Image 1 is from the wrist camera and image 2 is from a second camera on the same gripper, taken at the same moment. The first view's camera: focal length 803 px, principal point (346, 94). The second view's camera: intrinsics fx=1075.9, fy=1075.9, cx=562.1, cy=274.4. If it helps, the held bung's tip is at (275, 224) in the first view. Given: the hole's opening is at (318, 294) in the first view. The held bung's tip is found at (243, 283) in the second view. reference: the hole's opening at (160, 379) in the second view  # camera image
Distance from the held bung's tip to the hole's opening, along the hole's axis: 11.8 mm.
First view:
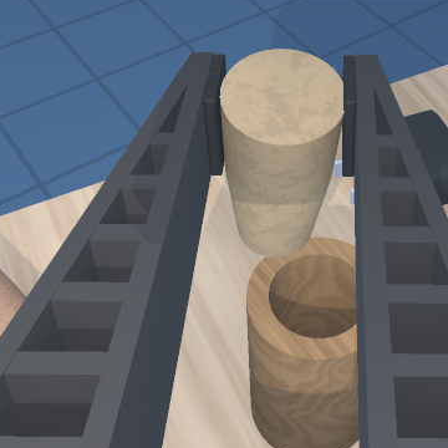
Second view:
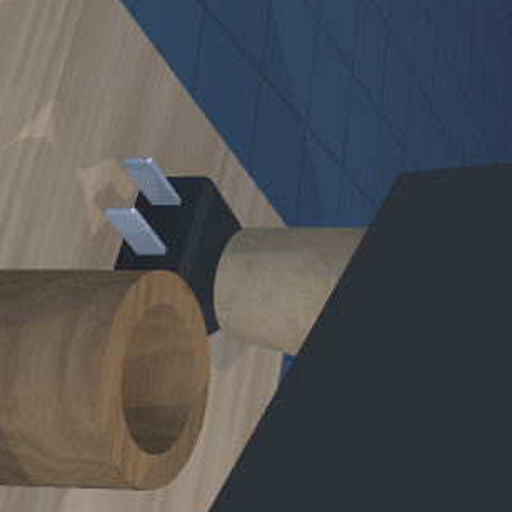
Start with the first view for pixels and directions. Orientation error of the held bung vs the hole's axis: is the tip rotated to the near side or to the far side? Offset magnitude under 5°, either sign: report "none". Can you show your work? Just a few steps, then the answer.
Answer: If it were straight, the held bung would be seen about 39° from end-on
It's seen about 31° from end-on
Its back end leans 39 - 31 = 8° to the near side, so its tip points to the far side
So: far side
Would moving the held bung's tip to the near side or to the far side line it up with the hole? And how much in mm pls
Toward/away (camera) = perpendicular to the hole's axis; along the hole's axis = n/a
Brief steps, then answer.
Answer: The first view: tip at (275, 224), hole at (318, 294)
The second view: tip at (243, 283), hole at (160, 379)
Let g be the gap along the axis, d the offset away from the first view's camera, and s the offset to the right in the first view
s ≈ -10.0 mm
In the first view it looks 14.6 mm out along the axis: 0.56 g + 0.82 d + 0.04 s = 14.6
In the second view it looks 10.7 mm out along the axis: 0.89 g + 0.34 d + 0.31 s = 10.7
Solving: g = 11.5 mm, d = 10.4 mm
So: 10.4 mm to the near side
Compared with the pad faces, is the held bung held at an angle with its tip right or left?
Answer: left
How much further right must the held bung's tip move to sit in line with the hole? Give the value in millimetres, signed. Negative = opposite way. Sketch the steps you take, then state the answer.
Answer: Tip at (275, 224), hole at (318, 294)
Gap along the axis ≈ 11.8 mm
Pushed straight in, it lands at (275, 256)
Its miss has a component of 44.0 px left
Scale that way ≈ 4.39 px/mm
Offset = 44.0 / 4.39 = 10.0 mm
So: 10.0
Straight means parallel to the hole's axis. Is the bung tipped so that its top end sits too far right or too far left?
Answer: right
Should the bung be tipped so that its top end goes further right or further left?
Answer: left
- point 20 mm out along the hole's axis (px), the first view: (321, 238)
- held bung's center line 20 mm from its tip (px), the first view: (278, 172)
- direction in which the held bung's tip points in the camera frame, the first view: [-0.10, 0.65, 0.75]
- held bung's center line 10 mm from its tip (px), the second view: (306, 291)
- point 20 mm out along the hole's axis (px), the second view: (291, 381)
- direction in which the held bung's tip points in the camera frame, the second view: [-0.97, -0.12, 0.20]
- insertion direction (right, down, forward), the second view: [-0.99, -0.01, 0.12]
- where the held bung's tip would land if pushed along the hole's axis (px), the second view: (168, 283)
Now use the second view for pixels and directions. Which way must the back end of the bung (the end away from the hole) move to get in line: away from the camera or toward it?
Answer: Away from the camera
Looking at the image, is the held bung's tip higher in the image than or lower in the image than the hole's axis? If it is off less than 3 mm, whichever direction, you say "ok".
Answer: higher
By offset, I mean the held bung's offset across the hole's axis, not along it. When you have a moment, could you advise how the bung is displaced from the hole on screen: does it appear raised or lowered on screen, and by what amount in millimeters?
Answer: Raised, 14.2 mm
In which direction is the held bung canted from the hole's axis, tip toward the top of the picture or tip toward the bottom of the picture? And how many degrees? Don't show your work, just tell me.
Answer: 7° up
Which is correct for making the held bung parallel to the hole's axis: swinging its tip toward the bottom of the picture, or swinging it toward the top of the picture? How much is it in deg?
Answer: 7° down
